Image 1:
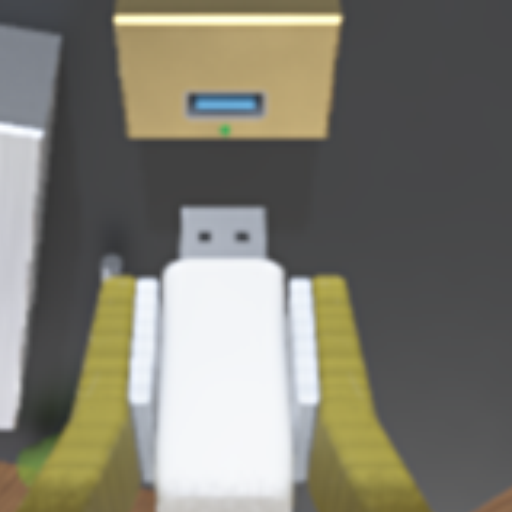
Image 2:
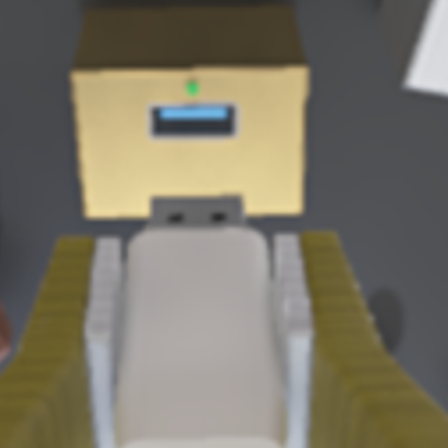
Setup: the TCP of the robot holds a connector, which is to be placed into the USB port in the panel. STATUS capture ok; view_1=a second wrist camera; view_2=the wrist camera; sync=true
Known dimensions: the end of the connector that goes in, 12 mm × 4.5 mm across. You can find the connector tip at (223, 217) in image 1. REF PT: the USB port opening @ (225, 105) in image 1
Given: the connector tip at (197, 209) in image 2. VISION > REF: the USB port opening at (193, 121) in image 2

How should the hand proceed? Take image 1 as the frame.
It's lined up and straight, so slide it straight in.
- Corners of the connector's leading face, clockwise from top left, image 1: (182, 207), (264, 206), (263, 227), (183, 227)
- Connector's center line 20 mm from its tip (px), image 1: (223, 327)
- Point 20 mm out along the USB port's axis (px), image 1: (225, 193)
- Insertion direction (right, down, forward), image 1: [0.00, -0.77, 0.64]
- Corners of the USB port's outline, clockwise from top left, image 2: (149, 106), (235, 104), (235, 136), (151, 137)
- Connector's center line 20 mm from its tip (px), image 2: (198, 302)
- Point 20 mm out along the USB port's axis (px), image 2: (194, 188)
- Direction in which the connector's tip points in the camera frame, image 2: [-0.01, -0.55, 0.83]
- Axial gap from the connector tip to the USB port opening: 25.0 mm
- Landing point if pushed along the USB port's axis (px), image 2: (195, 121)
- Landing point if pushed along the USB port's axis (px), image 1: (223, 104)
